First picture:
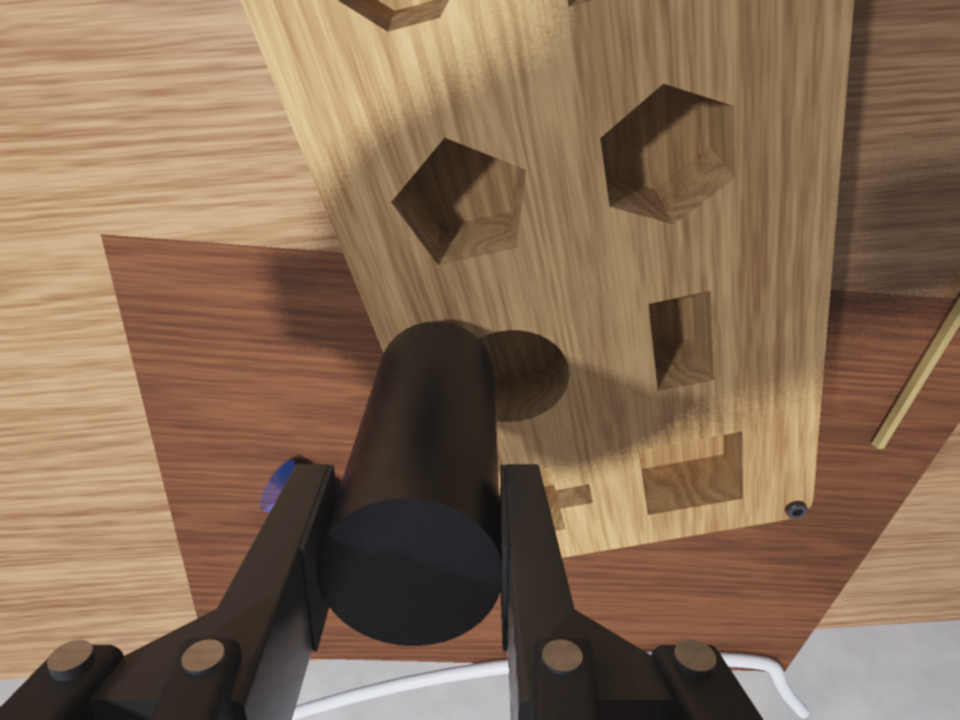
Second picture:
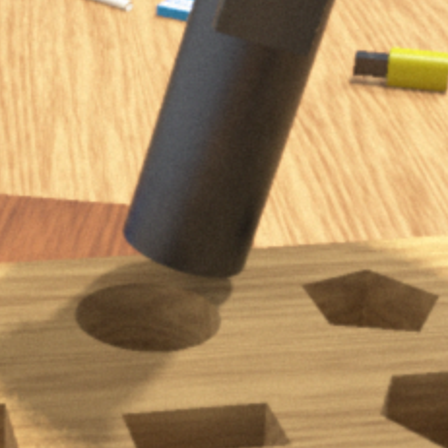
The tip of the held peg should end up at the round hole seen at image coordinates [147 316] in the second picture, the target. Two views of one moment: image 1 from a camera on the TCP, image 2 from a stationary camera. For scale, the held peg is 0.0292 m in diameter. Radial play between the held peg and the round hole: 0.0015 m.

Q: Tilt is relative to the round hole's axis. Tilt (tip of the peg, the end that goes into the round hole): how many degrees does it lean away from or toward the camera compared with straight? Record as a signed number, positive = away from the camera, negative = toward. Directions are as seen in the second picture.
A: -2°

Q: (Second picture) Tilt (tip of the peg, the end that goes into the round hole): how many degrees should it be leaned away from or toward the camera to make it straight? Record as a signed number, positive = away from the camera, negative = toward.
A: 2°

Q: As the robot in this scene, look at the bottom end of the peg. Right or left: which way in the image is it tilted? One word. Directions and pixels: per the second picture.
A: left

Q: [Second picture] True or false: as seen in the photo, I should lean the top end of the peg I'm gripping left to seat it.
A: True

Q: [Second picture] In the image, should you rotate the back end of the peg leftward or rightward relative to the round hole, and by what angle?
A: Leftward, 14°

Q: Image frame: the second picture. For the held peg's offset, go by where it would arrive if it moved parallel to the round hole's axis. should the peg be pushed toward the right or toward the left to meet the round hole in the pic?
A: toward the left

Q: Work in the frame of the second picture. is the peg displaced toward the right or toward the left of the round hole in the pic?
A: toward the right

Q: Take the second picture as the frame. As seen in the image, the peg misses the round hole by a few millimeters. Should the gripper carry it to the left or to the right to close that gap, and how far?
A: To the left, 7.1 mm

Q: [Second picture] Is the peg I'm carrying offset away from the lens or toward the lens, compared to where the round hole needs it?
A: It's offset away from the lens.
